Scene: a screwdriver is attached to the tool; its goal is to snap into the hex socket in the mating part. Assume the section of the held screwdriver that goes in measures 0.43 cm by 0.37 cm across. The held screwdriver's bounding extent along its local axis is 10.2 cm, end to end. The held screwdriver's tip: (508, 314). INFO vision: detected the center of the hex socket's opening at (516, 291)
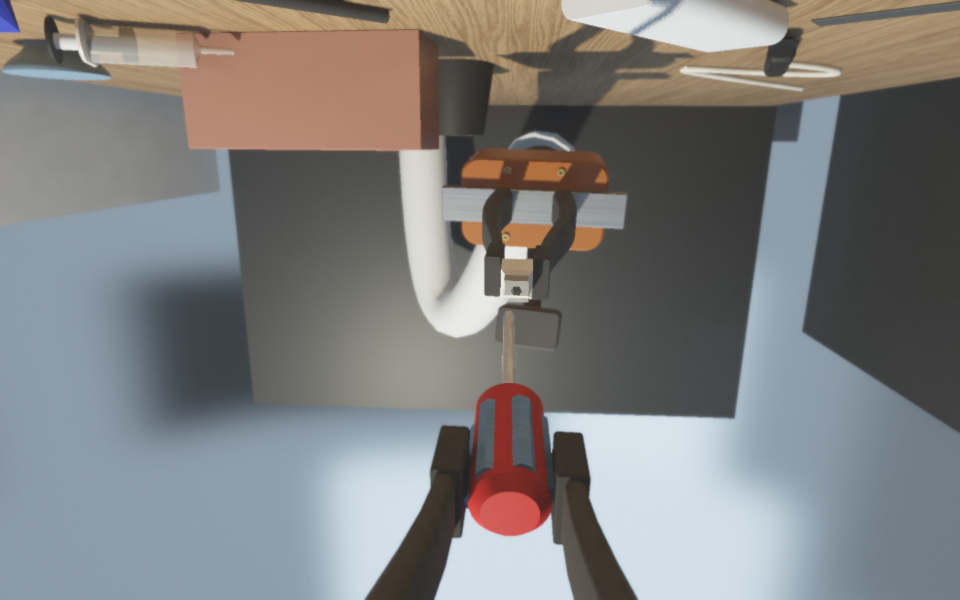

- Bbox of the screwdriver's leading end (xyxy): [503, 310, 513, 319]
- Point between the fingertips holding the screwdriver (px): (510, 460)
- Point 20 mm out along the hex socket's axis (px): (515, 311)
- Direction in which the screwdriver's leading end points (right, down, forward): [0.04, -0.43, 0.90]
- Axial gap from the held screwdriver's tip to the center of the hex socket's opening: 20.4 mm
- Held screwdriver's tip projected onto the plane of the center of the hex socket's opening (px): (510, 294)
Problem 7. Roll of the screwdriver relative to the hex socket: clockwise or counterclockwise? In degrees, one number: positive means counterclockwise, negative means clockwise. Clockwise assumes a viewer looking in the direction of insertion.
4
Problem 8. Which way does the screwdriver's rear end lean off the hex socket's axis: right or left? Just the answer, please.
Right
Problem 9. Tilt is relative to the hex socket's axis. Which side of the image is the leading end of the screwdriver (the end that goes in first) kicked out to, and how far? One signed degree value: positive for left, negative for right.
2°
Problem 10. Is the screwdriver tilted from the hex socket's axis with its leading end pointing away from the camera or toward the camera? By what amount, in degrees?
Toward, 1°
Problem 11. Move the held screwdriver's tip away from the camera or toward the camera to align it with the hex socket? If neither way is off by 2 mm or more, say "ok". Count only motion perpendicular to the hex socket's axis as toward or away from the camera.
ok
